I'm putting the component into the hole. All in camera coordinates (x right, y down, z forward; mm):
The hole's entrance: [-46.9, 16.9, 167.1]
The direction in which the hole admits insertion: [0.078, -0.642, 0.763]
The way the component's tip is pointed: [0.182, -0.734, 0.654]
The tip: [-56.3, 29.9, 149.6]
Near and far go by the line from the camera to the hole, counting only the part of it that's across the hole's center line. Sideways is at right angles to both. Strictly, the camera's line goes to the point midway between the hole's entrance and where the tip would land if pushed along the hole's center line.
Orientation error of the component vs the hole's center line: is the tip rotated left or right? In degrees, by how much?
Right, 2°
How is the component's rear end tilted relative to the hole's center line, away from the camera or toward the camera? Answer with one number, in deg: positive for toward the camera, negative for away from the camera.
-10
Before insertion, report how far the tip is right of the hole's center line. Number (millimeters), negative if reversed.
-7
